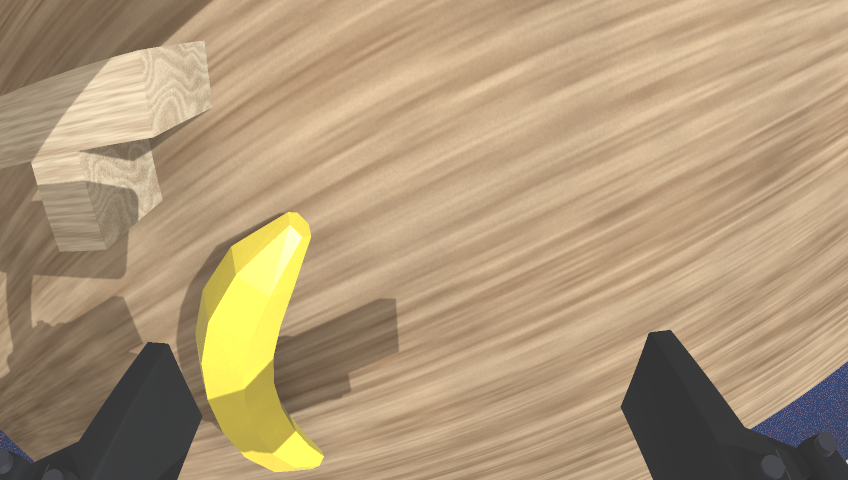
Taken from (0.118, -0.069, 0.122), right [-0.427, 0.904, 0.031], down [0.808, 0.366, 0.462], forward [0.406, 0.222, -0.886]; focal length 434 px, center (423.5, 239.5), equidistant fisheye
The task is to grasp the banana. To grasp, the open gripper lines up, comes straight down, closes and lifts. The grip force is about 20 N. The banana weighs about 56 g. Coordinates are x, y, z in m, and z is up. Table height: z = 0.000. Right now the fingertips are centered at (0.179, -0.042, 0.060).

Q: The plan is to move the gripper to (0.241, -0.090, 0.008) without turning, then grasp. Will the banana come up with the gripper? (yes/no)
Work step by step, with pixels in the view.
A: Open fingertips: (119, 340) and (353, 350)
Their height above the table: 0.008 m
Way in: clear.
The fingers overlap it by 0.018 m from their tips.
Width at the pads: 0.033 m
Once gripped, the pads press on it about 5° from head-on.
Weight: about 56 g
Center of mass: (252, 378), 0.012 m horizontally from the middle of where it's gripped
The pads can hold that.
Answer: yes

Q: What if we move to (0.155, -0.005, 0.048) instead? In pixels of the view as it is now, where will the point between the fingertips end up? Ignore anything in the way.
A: (595, 326)

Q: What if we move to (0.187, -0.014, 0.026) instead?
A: (483, 346)
